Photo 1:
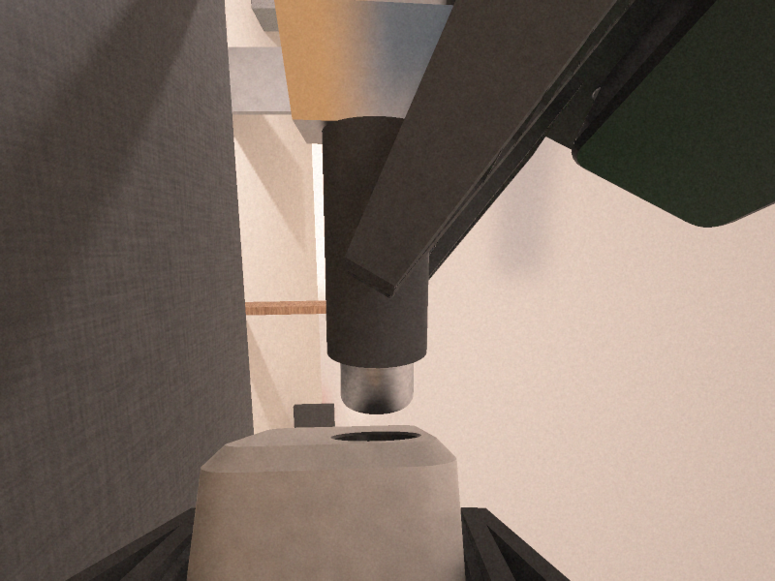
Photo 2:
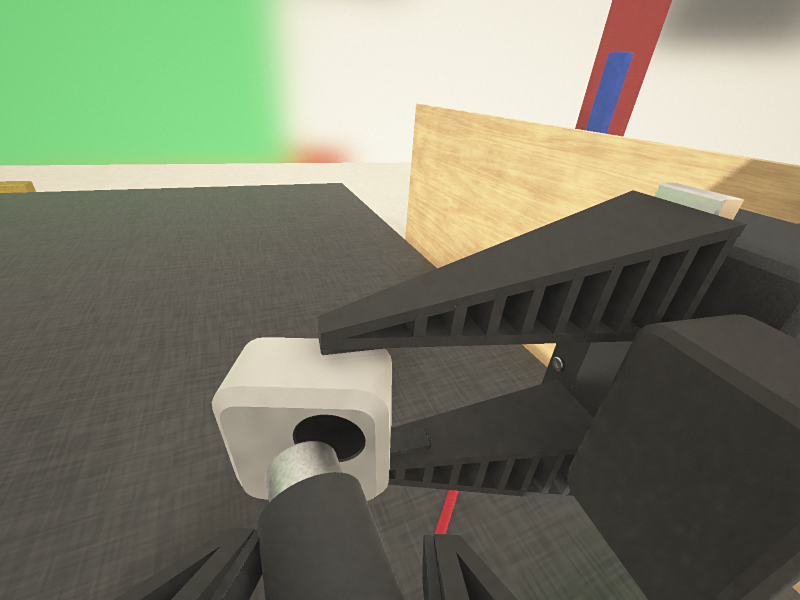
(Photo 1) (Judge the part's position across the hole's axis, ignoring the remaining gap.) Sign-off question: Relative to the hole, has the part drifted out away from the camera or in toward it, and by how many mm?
Out away from the camera, 3.6 mm

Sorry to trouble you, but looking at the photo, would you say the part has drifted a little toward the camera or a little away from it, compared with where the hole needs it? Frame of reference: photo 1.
away

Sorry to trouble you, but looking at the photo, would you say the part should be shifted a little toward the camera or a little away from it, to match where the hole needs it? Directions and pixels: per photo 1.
toward

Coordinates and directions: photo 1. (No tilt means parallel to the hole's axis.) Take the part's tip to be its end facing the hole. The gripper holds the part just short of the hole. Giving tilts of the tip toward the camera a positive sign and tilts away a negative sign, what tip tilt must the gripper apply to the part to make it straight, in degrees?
+26°

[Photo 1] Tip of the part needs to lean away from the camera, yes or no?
No
